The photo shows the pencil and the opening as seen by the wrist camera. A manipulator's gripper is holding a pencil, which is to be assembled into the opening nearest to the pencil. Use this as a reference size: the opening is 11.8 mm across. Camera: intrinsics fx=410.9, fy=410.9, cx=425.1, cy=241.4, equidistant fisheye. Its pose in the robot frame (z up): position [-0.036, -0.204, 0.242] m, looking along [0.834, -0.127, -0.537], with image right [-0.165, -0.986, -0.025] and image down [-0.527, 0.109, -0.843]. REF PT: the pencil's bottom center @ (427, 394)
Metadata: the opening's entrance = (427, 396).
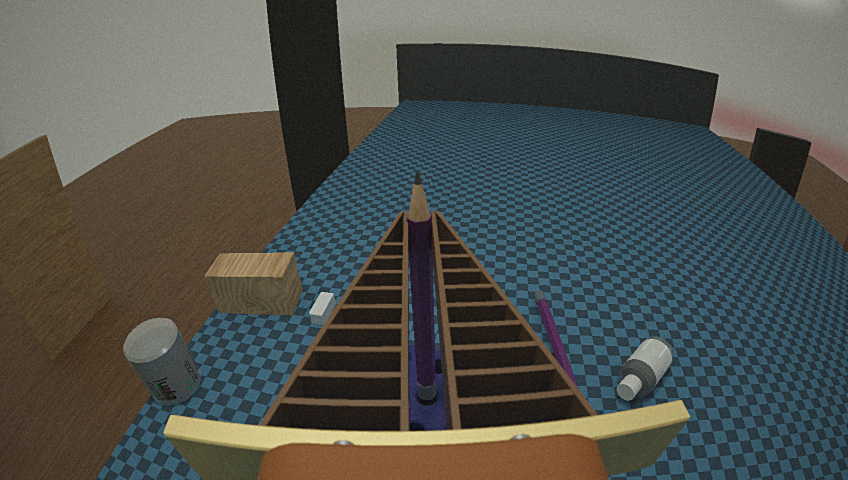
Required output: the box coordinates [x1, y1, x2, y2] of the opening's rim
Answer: [416, 388, 437, 404]

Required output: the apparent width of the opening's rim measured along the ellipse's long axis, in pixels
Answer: 21 px

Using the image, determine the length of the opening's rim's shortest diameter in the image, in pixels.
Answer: 16 px

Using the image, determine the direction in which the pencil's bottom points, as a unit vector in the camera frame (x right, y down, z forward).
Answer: [0.03, 0.84, 0.54]

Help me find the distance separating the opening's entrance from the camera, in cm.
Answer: 23.8 cm

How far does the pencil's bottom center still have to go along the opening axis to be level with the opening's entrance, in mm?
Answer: 3.0 mm

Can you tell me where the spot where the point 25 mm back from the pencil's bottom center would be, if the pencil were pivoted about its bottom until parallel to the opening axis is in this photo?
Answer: (425, 365)

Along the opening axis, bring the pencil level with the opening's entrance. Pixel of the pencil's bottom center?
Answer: (427, 397)

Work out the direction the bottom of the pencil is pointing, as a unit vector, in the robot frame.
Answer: [0.00, 0.00, -1.00]

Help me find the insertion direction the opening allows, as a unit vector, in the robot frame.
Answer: [0.00, 0.00, -1.00]

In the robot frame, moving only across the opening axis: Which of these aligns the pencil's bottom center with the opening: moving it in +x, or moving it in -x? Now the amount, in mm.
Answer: +x, 0.7 mm
